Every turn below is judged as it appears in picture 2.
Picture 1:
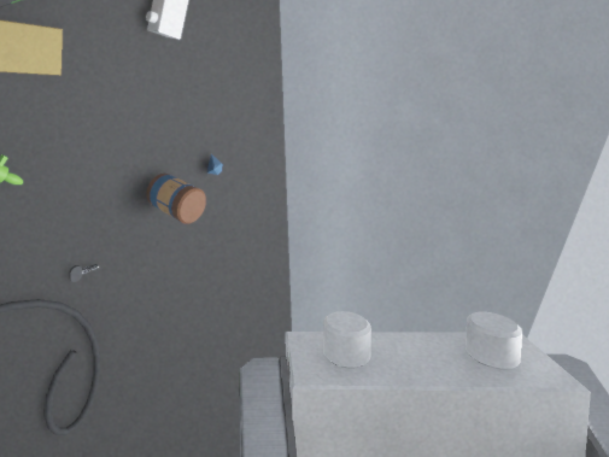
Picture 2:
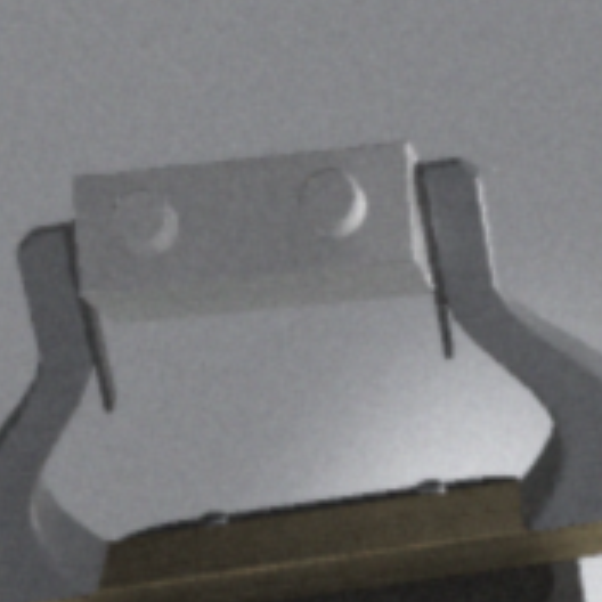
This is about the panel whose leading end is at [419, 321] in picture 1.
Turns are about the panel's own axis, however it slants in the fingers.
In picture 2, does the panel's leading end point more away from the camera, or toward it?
Toward
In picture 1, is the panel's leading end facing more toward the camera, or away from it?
Toward
